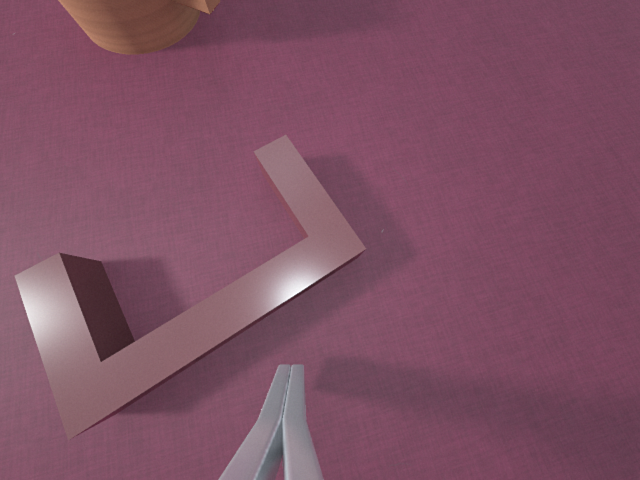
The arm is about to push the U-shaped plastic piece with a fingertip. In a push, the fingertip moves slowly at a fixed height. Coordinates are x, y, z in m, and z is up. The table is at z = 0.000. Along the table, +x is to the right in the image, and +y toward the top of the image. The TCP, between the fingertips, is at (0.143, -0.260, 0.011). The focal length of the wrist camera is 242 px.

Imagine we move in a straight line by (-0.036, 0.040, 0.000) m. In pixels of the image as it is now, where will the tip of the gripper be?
(215, 283)

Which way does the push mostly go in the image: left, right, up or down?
up

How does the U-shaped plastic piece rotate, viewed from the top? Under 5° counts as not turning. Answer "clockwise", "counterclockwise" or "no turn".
no turn
